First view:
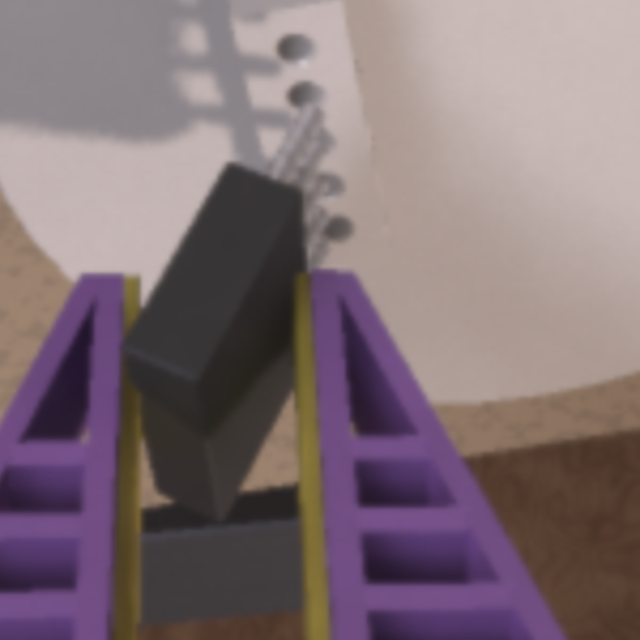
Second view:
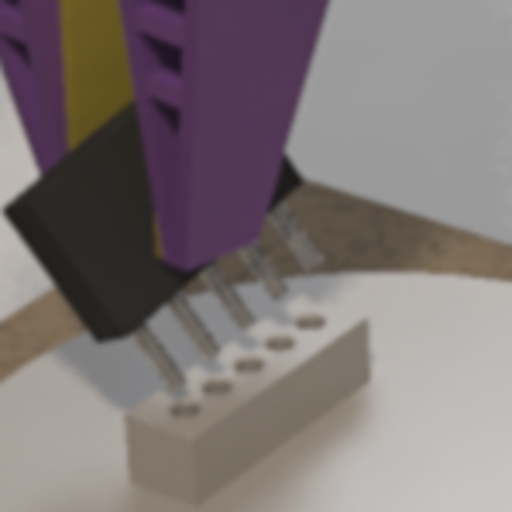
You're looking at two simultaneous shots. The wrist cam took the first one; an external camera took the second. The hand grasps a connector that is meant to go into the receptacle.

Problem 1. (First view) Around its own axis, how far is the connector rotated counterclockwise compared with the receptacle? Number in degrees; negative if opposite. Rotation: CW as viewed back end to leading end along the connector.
-10
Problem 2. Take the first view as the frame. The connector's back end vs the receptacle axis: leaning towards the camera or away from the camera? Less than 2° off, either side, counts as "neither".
Away
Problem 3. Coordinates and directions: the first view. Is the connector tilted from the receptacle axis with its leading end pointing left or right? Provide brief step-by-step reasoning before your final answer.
Leading end at [318, 180]
20 mm back along its center line: [201, 391]
If it were straight, that would be at [339, 375]
The difference has a component of 141.5 px left
At about 13.66 px/mm, that's 141.5 / 13.66 = 10.4 mm
Its back end leans asin(10.4 / 20) = 31° that way, so its leading end points right
Answer: Right
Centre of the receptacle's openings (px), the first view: [315, 143]
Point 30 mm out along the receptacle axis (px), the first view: [348, 437]
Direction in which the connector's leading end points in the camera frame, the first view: [0.44, -0.77, 0.46]
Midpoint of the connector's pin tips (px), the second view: [247, 324]
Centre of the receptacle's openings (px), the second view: [248, 364]
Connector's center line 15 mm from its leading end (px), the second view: [162, 204]
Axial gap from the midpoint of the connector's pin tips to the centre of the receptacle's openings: 4.4 mm
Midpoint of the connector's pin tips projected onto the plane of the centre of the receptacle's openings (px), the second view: [249, 362]
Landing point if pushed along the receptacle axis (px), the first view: [313, 141]
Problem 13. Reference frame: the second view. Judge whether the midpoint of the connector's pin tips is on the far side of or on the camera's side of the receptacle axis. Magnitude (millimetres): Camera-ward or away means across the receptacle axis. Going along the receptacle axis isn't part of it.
0.3 mm to the far side
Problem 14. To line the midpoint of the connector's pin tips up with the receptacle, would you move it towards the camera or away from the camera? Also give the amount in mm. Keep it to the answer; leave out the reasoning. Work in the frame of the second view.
0.3 mm towards
